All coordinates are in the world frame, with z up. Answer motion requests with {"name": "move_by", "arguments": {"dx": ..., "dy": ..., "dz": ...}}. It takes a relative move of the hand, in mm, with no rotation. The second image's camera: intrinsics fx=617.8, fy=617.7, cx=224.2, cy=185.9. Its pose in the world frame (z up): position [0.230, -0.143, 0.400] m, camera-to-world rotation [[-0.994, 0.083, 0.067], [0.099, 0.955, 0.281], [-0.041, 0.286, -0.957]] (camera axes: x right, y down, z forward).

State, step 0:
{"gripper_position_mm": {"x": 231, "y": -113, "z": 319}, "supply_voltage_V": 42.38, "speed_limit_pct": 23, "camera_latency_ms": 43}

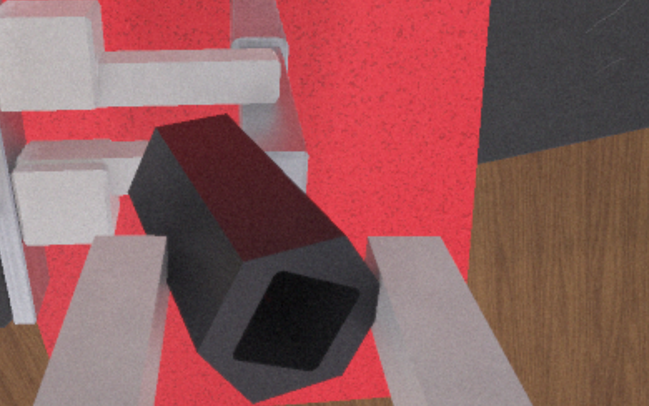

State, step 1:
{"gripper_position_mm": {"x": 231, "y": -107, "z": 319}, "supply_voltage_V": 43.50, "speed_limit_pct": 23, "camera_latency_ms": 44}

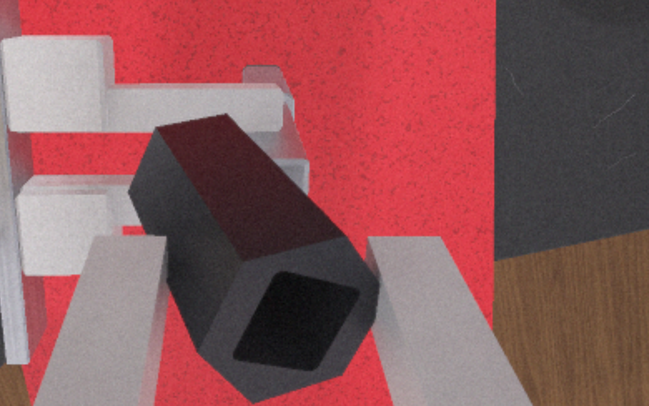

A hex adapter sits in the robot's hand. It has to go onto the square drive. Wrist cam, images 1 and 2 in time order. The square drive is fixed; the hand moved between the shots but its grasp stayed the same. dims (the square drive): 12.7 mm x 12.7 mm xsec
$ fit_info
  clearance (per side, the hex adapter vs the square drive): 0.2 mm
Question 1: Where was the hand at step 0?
{"x": 231, "y": -113, "z": 319}
